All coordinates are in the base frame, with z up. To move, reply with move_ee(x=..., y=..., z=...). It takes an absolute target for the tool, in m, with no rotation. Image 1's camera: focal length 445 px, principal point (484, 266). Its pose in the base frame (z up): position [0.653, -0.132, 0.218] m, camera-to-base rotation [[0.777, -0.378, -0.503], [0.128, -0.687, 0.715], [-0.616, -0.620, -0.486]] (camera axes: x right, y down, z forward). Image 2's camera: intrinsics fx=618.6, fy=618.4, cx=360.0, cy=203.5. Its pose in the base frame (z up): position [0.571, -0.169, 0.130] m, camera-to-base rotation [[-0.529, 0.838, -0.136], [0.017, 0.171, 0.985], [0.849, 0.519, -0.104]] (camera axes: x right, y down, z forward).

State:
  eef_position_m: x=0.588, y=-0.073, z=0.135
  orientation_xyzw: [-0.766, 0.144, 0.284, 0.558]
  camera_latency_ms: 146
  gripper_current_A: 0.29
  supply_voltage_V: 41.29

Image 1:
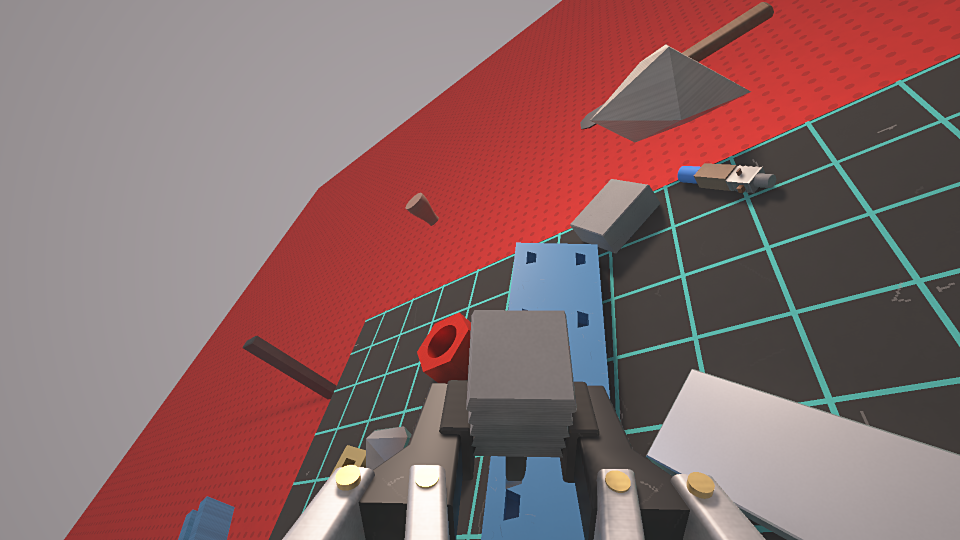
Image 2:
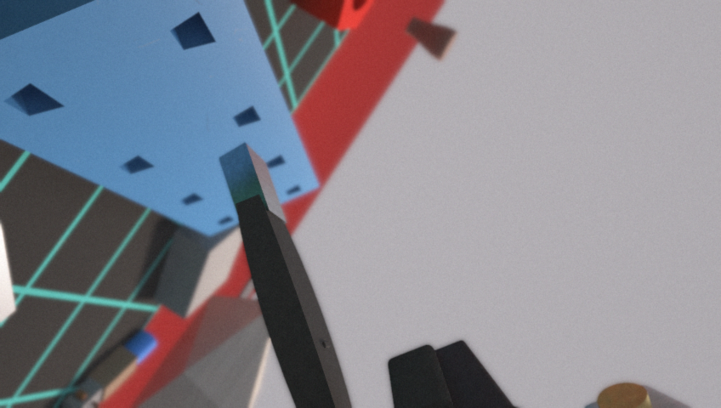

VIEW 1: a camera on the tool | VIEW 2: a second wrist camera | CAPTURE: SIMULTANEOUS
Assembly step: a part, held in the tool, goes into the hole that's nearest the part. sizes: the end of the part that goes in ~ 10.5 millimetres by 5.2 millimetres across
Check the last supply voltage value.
41.29 V
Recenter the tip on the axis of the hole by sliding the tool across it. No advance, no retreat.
move_ee(x=0.587, y=-0.076, z=0.136)
